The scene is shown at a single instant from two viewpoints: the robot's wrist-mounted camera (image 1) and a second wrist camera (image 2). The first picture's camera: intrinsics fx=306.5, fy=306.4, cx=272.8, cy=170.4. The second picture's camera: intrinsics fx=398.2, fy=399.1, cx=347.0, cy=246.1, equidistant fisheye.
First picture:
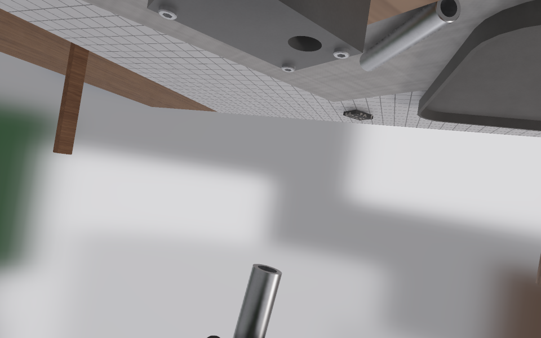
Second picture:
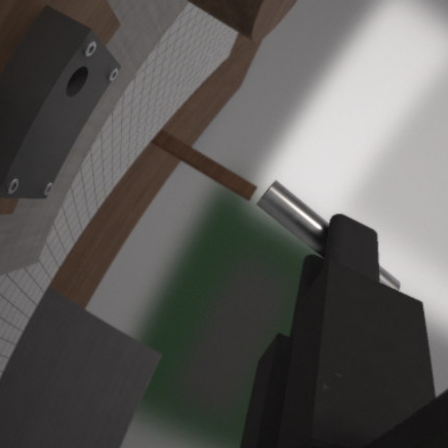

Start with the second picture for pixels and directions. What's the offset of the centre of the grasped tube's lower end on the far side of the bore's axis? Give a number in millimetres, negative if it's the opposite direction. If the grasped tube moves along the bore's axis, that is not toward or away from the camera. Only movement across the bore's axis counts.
2.9

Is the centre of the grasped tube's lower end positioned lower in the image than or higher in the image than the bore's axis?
higher

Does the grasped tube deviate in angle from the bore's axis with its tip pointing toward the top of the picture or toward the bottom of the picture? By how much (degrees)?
up, 8°
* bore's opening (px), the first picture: (304, 44)
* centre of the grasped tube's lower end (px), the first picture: (267, 269)
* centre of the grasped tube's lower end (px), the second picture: (266, 192)
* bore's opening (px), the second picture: (77, 81)
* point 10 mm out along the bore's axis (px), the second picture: (96, 92)
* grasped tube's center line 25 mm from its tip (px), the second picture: (318, 234)
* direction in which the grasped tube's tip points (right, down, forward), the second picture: [-0.74, -0.60, -0.29]
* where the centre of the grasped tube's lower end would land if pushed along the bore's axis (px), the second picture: (81, 81)
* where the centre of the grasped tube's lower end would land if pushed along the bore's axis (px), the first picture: (301, 46)

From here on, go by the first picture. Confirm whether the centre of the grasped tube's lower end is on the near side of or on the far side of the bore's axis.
far side
